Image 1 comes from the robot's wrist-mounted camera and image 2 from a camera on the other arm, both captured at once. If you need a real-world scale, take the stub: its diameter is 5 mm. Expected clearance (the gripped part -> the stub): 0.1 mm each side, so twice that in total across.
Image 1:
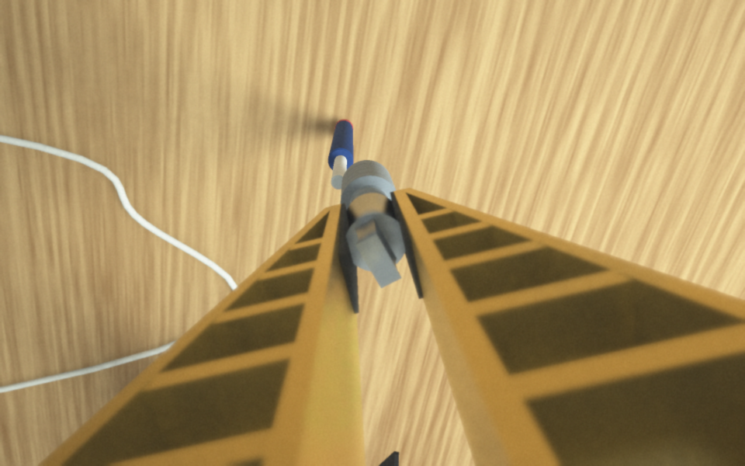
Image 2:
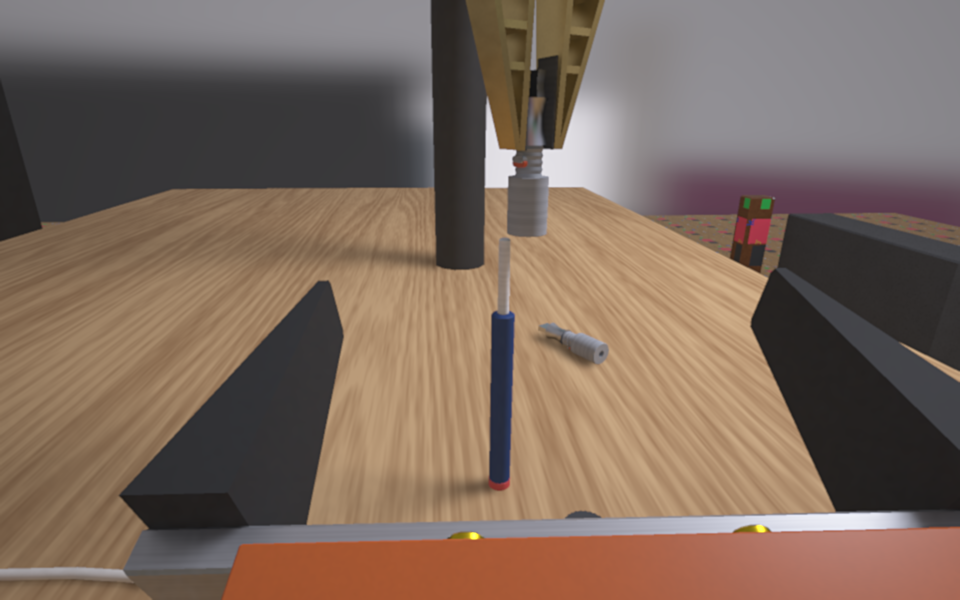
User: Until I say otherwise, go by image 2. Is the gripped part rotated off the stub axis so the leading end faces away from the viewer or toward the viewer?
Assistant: Toward

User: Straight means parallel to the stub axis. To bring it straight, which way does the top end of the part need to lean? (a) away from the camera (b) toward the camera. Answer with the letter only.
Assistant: b

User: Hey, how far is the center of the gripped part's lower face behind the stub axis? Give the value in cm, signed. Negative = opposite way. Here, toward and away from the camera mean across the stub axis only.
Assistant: +0.28
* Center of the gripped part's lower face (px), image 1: x=366, y=184
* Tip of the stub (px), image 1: x=338, y=182
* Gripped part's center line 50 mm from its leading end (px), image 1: x=375, y=237
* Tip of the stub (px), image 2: x=504, y=238
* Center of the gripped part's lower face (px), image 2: x=526, y=233
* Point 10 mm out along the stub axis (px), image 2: x=505, y=214
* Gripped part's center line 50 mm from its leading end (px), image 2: x=530, y=107
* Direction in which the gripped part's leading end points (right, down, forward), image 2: [0.00, 0.95, 0.31]
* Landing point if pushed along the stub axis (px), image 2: x=526, y=237
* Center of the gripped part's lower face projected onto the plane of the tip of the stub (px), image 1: x=366, y=183

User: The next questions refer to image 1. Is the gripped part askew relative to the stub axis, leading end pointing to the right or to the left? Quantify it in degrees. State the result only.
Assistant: Left, 0.3°

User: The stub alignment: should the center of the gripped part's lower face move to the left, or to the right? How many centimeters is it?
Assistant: Left, 0.95 cm

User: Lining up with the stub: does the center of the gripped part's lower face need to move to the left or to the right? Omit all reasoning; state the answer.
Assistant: Left
